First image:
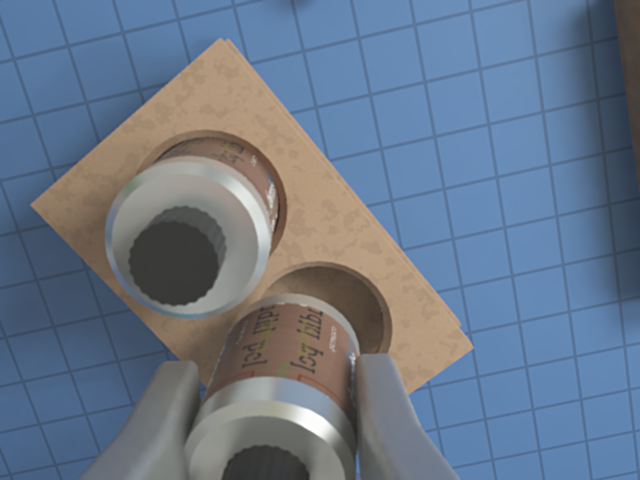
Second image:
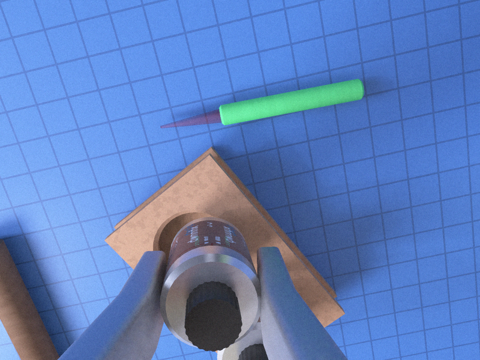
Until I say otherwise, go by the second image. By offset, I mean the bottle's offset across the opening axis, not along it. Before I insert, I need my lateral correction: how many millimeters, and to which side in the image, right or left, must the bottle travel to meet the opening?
6.1 mm, left

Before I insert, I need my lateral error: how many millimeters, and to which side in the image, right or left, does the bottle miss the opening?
6.1 mm, right

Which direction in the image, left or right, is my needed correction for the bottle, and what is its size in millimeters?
Left, 6.1 mm

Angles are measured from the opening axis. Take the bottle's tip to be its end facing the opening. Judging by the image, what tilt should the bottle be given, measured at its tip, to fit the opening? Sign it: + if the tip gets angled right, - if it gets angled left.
3.6°

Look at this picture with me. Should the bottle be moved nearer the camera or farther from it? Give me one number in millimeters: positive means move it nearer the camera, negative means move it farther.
-2.9 mm

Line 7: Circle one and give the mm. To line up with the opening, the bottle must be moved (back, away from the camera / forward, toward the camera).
Back, away from the camera, 2.9 mm

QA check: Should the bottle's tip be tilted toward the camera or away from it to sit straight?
The tip should be tilted 6.6° toward the camera.
